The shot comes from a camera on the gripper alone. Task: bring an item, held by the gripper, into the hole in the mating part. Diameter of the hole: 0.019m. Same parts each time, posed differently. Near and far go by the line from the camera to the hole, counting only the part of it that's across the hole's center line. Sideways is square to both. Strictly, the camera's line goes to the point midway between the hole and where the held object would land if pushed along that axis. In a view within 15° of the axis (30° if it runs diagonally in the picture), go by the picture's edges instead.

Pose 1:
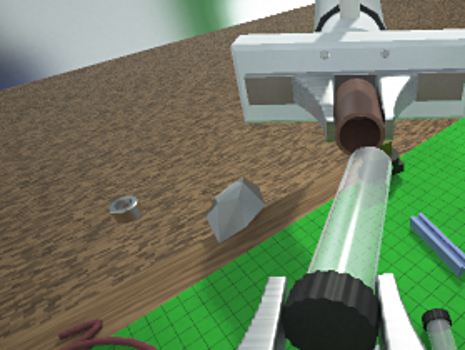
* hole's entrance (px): (360, 135)

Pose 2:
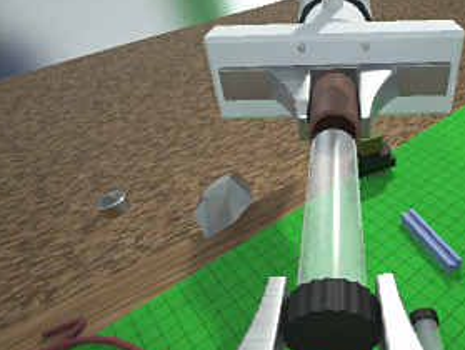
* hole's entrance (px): (334, 134)

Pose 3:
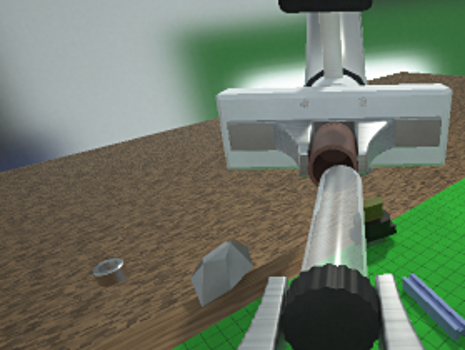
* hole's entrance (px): (333, 169)

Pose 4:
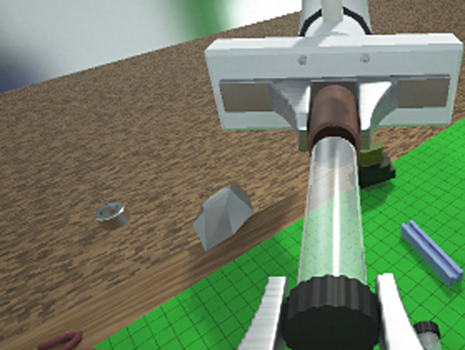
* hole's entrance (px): (334, 146)

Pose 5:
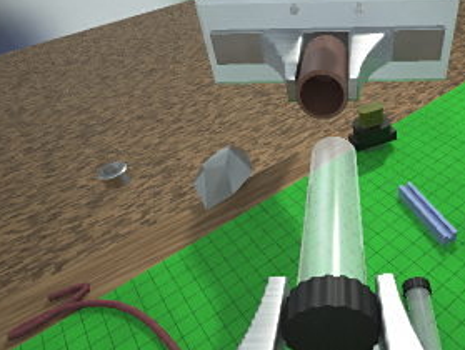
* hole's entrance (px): (322, 96)

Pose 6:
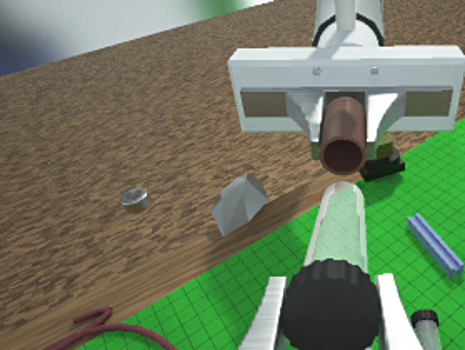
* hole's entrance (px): (342, 156)

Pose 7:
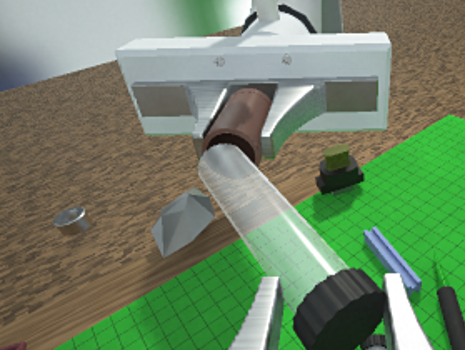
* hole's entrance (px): (231, 155)

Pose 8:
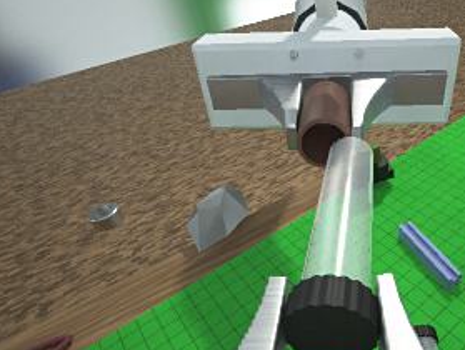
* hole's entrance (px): (324, 144)
